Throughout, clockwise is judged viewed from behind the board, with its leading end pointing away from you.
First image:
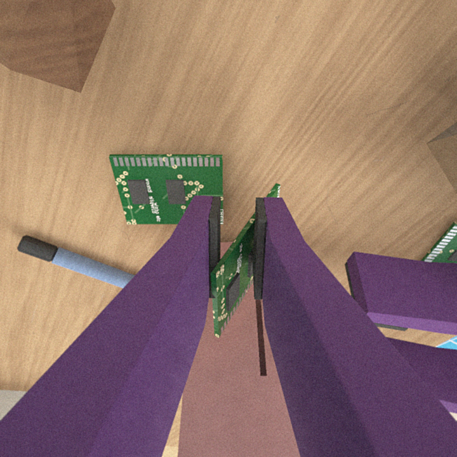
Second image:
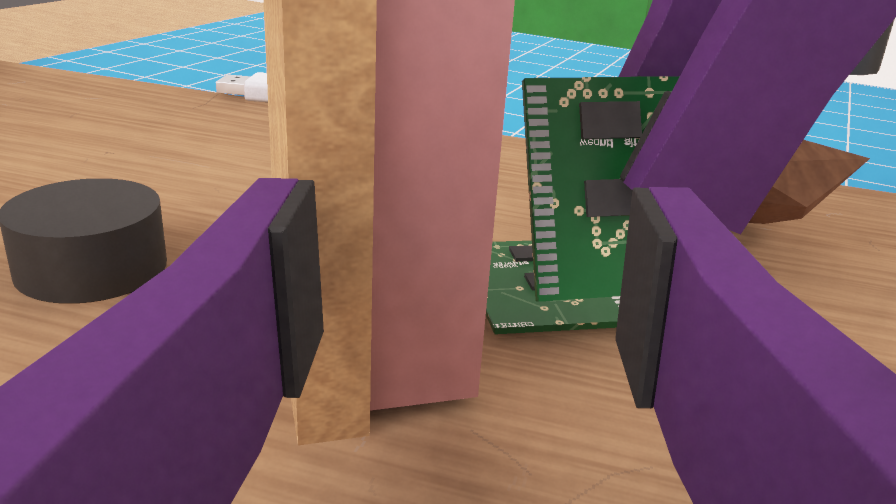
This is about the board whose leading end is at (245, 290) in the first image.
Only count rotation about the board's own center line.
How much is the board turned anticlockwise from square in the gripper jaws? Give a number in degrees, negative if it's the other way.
-27.0
